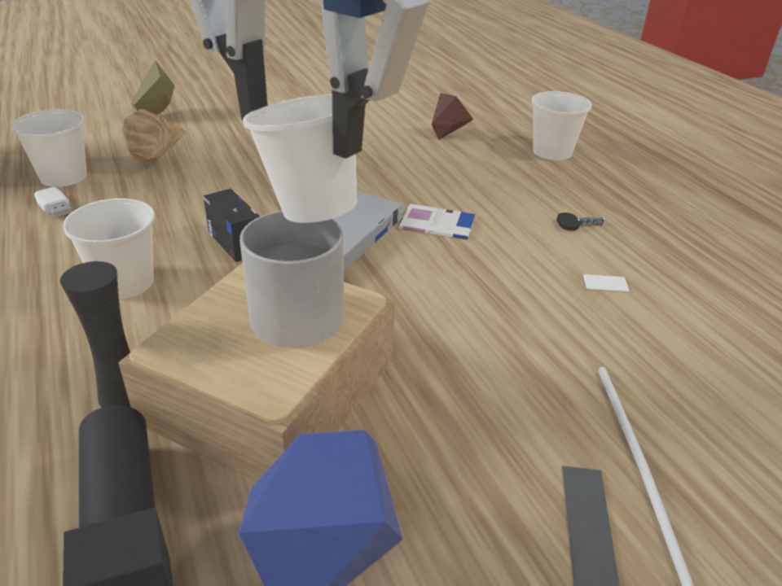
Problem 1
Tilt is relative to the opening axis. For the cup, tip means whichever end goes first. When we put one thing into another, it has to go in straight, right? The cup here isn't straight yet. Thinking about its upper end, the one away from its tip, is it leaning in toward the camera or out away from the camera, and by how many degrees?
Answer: Out away from the camera, 9 degrees.
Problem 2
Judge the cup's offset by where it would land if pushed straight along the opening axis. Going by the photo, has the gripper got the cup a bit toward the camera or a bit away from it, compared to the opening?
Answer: A bit away from the camera, 16.1 mm.
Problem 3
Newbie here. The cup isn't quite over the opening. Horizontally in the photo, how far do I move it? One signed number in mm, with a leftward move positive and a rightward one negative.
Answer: +13.1 mm
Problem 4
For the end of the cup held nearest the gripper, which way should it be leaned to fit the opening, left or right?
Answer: right
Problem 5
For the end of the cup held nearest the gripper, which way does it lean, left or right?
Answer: left
